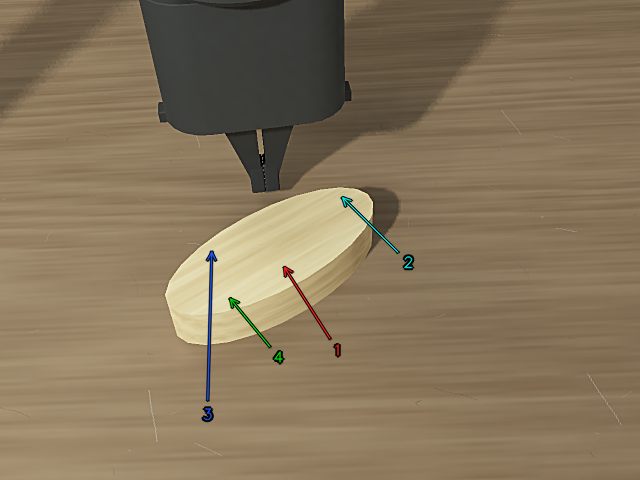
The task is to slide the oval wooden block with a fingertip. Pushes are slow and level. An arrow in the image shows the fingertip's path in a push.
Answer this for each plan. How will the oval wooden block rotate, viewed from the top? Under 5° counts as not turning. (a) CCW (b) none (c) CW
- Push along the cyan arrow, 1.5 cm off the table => a
